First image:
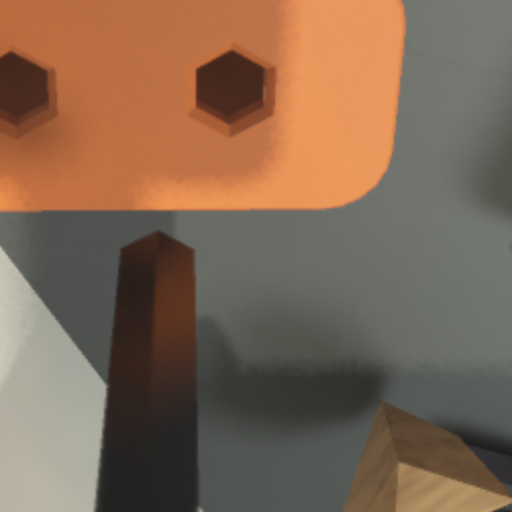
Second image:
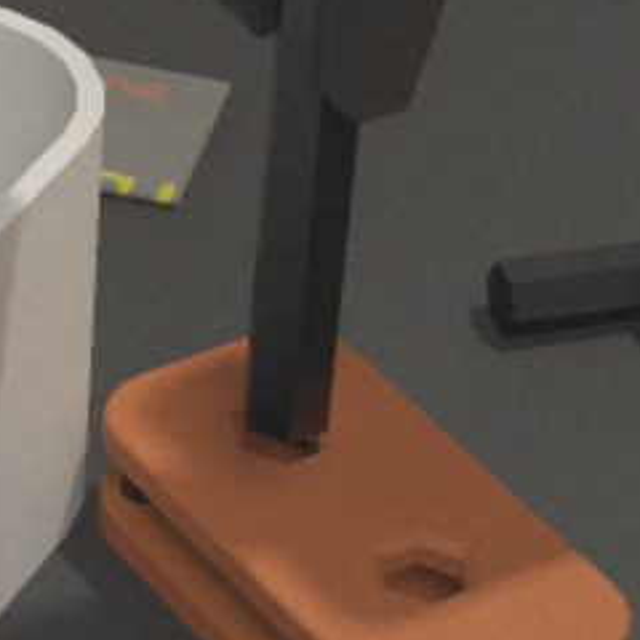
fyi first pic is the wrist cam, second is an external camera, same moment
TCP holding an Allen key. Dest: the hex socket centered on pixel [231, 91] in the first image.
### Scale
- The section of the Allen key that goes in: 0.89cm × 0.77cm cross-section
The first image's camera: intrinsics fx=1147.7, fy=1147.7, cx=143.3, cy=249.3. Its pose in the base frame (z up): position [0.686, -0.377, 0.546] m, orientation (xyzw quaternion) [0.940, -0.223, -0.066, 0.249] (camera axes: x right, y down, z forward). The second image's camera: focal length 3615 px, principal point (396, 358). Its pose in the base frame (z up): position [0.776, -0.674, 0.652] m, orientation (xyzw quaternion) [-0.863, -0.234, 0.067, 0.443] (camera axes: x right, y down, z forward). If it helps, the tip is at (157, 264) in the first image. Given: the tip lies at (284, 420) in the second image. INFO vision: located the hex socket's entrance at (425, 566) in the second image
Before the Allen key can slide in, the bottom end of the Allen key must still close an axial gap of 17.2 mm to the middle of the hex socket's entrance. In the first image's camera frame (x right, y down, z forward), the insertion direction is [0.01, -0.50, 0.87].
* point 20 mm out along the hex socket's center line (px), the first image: (241, 168)
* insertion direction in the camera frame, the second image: [-0.09, 0.80, 0.60]
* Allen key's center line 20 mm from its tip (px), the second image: (301, 245)
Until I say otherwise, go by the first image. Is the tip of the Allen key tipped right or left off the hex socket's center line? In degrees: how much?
1° right
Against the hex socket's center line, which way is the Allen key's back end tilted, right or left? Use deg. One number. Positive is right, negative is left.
-1
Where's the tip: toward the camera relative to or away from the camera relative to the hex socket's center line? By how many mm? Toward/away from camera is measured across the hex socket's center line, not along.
12.0 mm away
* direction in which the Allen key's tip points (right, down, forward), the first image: [0.03, -0.49, 0.87]
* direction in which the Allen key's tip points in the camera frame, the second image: [-0.09, 0.81, 0.58]
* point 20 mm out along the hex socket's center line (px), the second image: (446, 404)
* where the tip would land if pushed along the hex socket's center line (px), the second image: (271, 560)
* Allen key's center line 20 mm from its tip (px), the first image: (153, 375)
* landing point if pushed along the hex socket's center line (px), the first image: (158, 190)
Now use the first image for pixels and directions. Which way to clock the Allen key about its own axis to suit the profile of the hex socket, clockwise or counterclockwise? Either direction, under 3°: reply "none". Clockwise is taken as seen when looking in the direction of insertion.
none
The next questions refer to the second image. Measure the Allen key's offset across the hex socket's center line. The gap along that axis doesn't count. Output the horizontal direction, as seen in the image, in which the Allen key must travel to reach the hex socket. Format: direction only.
right
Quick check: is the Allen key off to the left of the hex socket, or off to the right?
It's off to the left.
